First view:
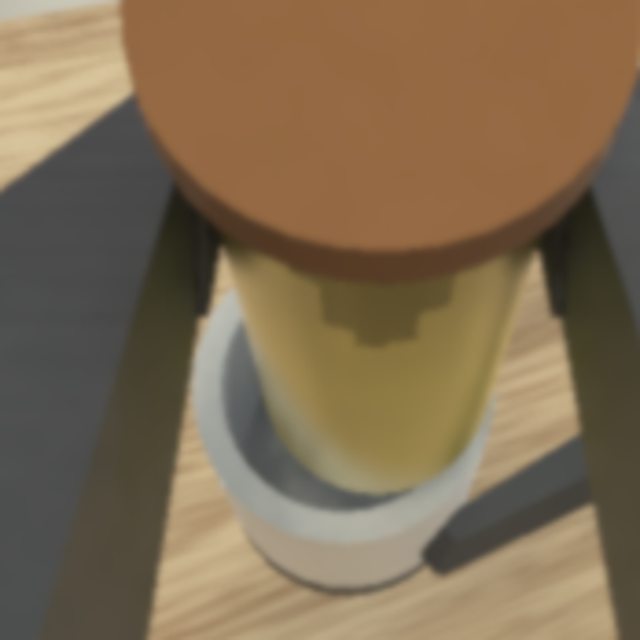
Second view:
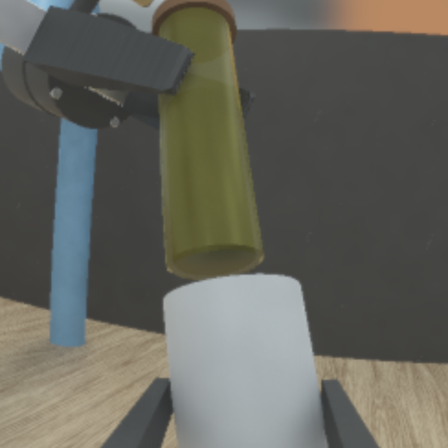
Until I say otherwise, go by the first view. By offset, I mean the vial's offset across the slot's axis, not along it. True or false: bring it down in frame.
False

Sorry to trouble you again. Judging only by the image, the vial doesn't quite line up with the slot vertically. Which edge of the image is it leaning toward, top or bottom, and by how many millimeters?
Bottom, 1 mm

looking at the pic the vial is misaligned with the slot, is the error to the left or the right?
to the right

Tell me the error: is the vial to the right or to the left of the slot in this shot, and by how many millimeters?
To the right, 4 millimeters

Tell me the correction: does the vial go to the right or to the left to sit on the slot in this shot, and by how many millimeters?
To the left, 4 millimeters
